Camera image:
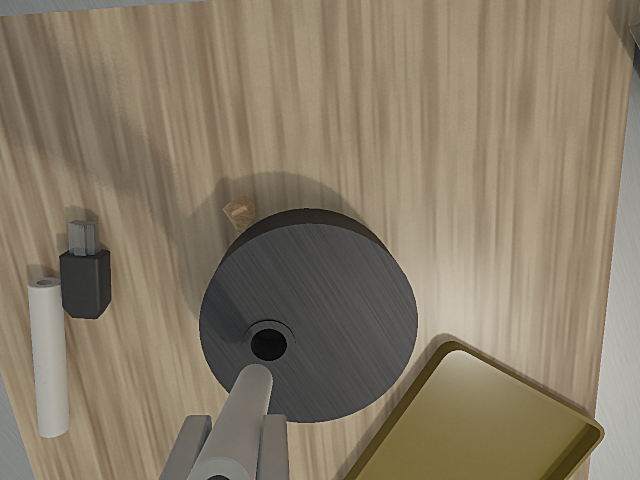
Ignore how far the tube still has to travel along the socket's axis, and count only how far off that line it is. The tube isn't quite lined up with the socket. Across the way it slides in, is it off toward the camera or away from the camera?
away
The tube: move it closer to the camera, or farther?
Closer
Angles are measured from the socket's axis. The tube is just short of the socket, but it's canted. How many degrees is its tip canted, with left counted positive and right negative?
-3°
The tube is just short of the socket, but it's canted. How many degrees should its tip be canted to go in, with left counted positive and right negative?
+3°
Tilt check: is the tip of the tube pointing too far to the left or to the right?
right
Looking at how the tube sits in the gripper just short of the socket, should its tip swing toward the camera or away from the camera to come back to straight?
Its tip should swing 18° toward the camera.
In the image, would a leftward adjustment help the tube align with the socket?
No
